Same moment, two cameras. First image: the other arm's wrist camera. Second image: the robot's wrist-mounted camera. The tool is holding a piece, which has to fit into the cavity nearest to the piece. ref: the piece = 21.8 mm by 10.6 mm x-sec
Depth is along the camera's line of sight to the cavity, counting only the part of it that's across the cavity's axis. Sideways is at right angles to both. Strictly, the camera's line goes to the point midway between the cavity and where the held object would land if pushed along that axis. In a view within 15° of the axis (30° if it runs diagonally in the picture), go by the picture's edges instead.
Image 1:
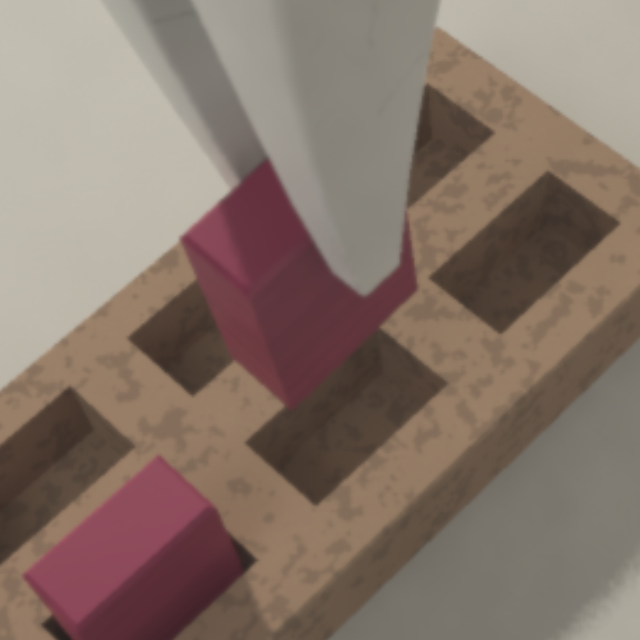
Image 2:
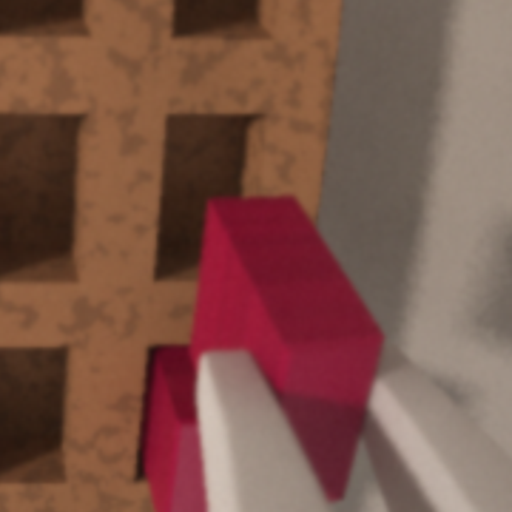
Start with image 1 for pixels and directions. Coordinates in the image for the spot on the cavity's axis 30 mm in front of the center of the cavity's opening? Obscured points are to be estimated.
[321, 289]
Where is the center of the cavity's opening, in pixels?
[346, 412]
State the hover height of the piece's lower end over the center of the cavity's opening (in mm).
21.5 mm
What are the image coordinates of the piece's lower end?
[325, 325]
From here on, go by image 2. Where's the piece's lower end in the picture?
[239, 273]
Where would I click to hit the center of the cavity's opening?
[209, 200]
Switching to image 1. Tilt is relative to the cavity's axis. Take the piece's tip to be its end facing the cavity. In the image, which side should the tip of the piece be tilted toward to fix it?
Left
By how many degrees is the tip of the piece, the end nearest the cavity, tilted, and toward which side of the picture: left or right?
2° to the right
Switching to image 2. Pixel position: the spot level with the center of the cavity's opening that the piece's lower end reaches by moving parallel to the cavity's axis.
[205, 200]
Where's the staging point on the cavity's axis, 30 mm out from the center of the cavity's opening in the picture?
[260, 307]
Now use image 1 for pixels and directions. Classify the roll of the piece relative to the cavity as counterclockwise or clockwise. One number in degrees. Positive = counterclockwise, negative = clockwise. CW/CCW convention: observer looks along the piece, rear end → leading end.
0
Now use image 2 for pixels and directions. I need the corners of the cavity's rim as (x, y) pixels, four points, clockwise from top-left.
[166, 113], [268, 113], [249, 280], [152, 282]
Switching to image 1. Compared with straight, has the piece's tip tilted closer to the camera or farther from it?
Farther from the camera.
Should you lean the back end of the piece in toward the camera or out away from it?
away
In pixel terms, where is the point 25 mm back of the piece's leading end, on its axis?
[296, 220]
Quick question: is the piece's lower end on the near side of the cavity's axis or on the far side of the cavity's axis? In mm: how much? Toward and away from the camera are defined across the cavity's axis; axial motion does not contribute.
Far side, 0.5 mm
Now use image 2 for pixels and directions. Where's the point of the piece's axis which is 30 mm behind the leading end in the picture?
[317, 430]
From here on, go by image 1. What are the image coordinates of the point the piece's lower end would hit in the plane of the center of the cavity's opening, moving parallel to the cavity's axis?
[343, 410]
